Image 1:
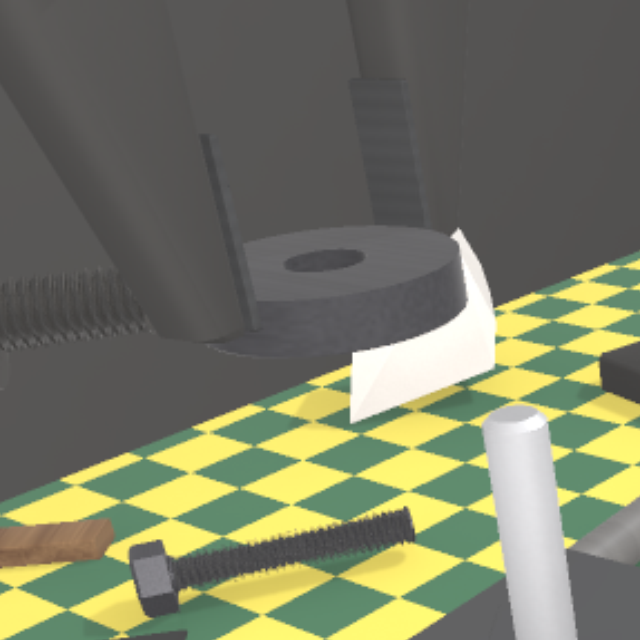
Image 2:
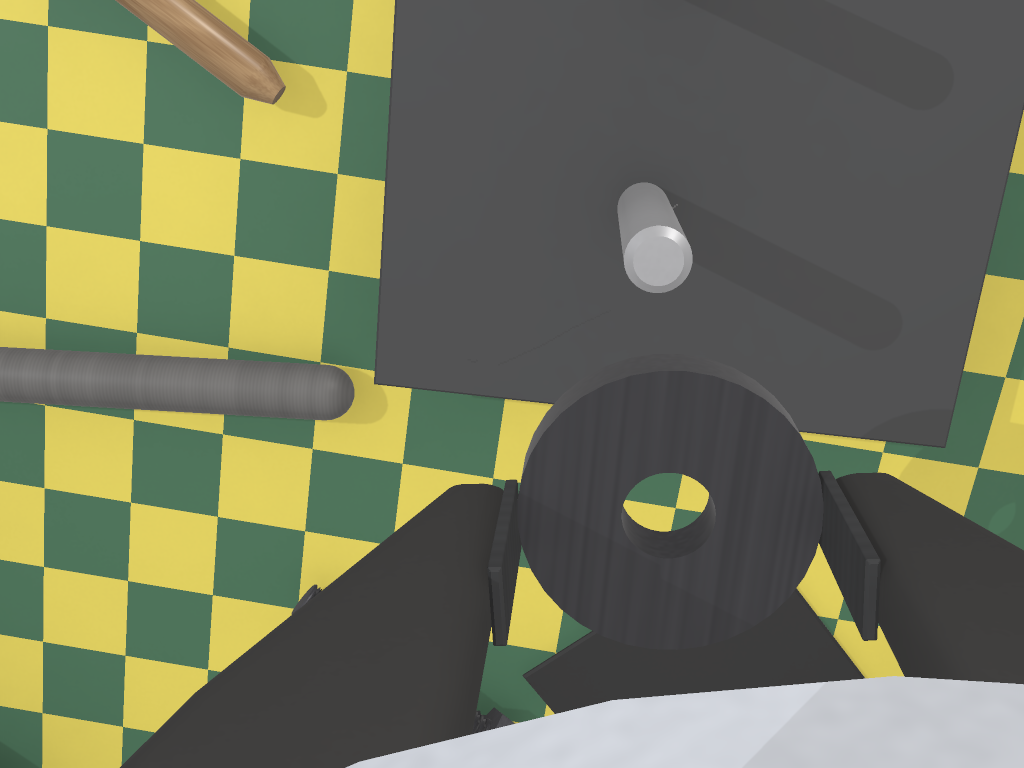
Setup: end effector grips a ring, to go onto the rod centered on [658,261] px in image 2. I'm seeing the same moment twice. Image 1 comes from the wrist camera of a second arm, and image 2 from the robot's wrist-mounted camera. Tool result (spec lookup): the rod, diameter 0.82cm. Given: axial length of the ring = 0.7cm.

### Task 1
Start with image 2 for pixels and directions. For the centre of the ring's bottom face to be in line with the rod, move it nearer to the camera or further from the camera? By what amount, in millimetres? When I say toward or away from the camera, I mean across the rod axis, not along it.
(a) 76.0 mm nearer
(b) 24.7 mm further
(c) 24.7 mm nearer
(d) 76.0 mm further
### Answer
c
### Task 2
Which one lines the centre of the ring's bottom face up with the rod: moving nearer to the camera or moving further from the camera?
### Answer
Nearer
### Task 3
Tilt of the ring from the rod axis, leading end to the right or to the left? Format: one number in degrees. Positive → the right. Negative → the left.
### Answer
0
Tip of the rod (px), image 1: (513, 413)
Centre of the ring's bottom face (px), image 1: (335, 314)
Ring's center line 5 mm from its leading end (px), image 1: (327, 276)
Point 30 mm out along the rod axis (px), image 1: (477, 170)
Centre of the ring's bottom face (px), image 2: (664, 491)
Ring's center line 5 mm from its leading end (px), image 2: (667, 508)
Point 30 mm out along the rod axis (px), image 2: (676, 322)
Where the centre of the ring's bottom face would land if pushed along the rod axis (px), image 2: (659, 457)
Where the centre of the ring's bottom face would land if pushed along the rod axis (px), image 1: (351, 392)
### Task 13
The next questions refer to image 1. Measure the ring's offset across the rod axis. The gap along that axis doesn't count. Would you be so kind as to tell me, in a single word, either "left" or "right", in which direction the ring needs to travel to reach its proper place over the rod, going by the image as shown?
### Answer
right
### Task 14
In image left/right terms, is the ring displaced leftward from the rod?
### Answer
Yes
